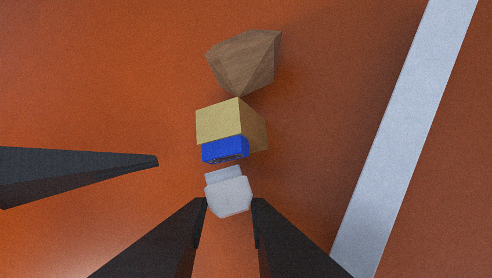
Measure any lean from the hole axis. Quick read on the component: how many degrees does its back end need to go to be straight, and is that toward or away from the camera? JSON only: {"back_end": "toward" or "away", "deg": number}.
{"back_end": "away", "deg": 5}

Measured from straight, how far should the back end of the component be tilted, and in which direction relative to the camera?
5°, away from the camera

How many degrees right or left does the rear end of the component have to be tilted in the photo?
12° left.

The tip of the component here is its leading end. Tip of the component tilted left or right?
Left

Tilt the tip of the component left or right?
Right

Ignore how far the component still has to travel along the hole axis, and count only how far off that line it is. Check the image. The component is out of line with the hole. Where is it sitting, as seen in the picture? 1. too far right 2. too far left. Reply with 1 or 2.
2

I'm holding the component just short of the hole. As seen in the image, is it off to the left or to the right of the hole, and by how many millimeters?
To the left, 2.6 mm

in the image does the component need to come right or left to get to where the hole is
right

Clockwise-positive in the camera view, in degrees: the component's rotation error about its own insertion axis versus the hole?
29°

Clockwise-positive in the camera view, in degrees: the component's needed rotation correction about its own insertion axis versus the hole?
-29°

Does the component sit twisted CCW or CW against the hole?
It sits twisted 29° CW.
